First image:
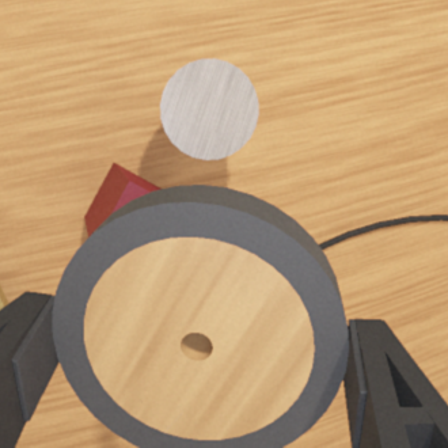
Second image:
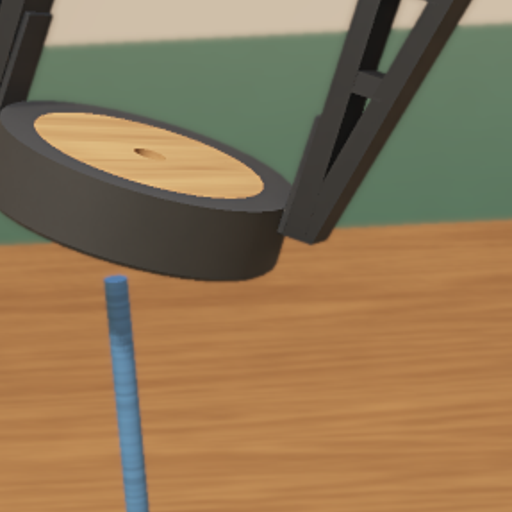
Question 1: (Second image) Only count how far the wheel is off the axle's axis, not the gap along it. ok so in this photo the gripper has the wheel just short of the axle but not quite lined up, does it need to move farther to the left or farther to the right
farther to the left
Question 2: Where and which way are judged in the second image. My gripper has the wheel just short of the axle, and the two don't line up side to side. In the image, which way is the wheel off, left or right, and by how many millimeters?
Right, 3 mm
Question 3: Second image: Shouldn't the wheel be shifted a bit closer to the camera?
No
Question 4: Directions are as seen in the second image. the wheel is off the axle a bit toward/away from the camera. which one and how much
toward, 19 mm
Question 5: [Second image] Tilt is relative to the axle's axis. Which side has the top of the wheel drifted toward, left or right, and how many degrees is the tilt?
Right, 20°
